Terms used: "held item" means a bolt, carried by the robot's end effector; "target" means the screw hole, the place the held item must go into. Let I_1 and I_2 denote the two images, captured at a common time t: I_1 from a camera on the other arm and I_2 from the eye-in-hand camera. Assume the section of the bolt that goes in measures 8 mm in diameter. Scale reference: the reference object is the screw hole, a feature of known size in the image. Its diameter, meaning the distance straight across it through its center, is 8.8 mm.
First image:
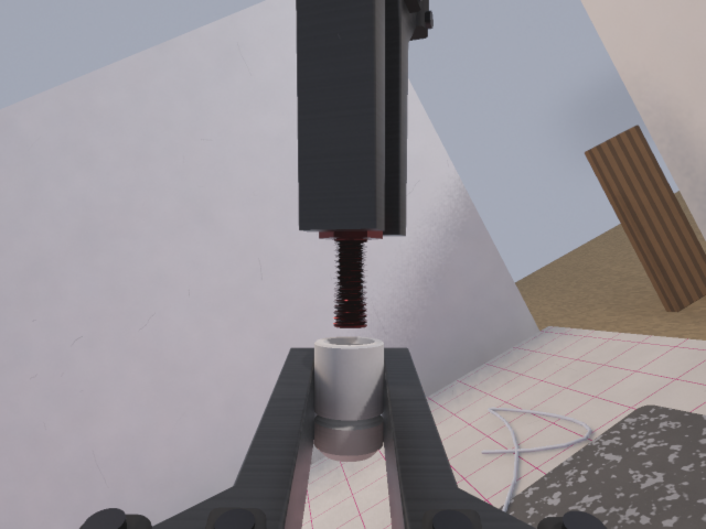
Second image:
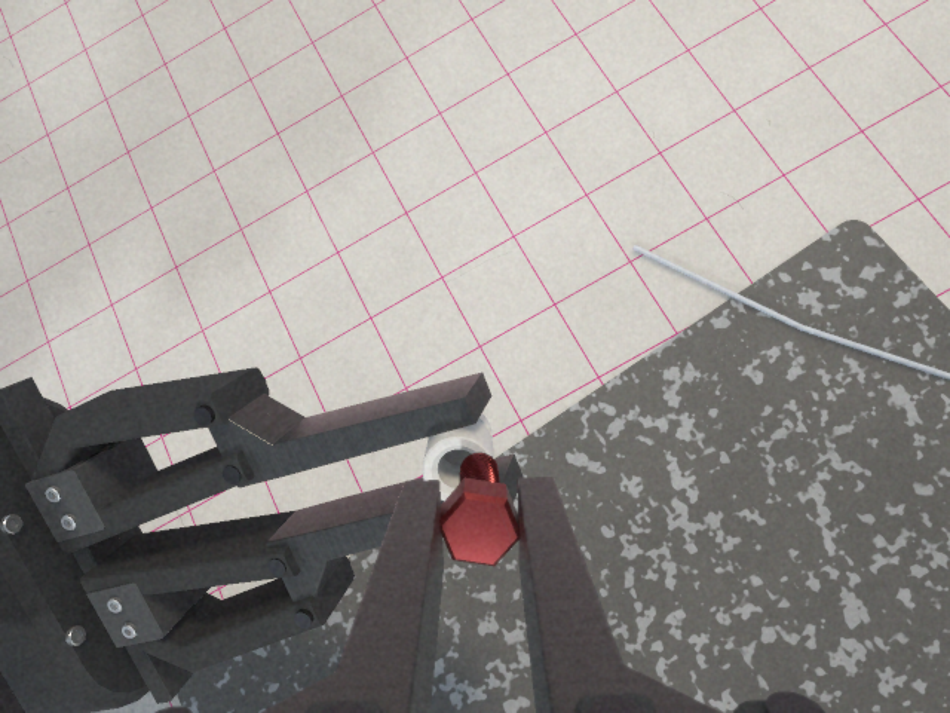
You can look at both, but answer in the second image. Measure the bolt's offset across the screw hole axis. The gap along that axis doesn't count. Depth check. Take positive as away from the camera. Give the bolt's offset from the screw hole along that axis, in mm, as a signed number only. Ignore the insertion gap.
-1.5
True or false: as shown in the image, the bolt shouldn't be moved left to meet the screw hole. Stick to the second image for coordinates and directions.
False
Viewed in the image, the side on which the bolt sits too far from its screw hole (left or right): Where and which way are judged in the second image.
Right
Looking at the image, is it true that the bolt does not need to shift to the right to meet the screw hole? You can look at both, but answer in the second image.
Yes
